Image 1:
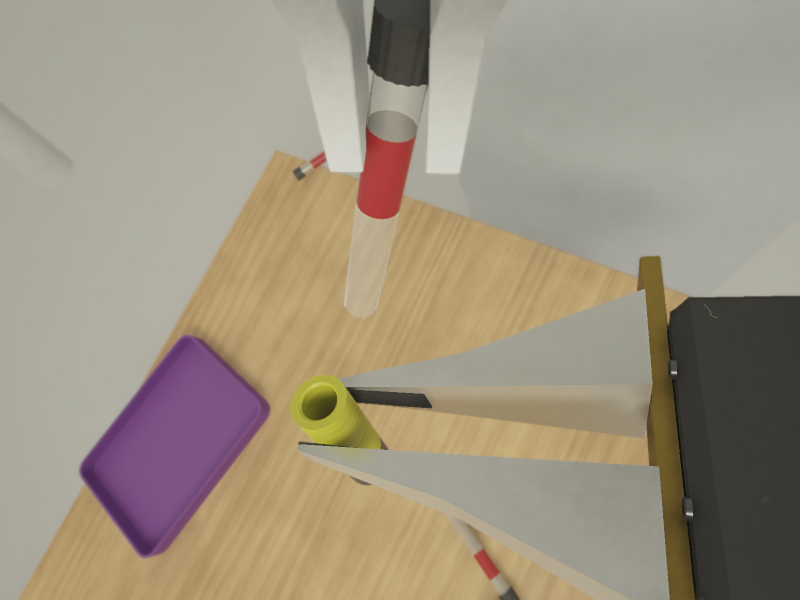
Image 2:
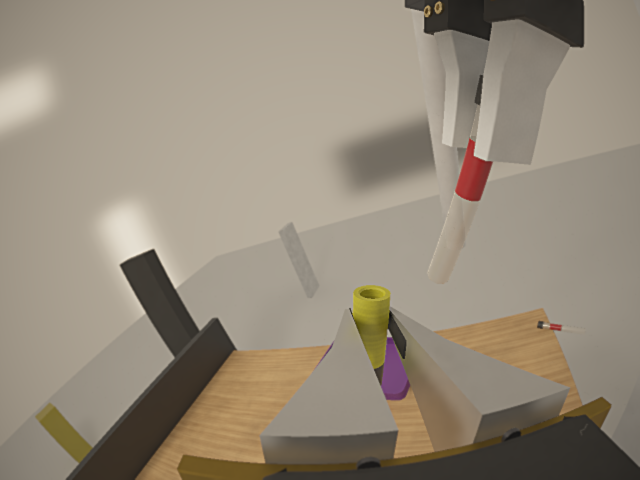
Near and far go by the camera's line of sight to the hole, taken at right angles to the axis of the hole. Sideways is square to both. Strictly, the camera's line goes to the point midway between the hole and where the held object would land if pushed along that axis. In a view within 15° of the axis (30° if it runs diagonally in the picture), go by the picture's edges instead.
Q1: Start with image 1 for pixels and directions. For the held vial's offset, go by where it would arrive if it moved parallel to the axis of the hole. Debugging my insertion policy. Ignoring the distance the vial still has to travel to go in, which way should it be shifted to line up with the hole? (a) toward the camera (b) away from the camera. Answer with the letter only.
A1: a

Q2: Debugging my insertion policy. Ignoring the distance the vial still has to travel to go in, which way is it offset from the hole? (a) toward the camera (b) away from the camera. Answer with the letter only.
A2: b

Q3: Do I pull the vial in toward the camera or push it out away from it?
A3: Pull it in toward the camera, 14.6 mm.

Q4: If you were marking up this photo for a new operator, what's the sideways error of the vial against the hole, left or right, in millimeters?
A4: Right, 27.1 mm

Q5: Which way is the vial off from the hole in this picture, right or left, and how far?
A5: Right, 27.1 mm

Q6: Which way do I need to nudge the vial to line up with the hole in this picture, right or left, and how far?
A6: Left, 27.1 mm

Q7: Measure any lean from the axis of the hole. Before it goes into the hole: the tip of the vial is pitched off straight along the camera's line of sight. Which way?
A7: Away from the lens

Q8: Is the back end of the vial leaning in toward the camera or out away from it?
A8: toward

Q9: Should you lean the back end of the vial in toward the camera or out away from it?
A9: away

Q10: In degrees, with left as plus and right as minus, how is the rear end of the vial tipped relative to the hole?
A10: -18°

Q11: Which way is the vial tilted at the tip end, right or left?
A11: Left
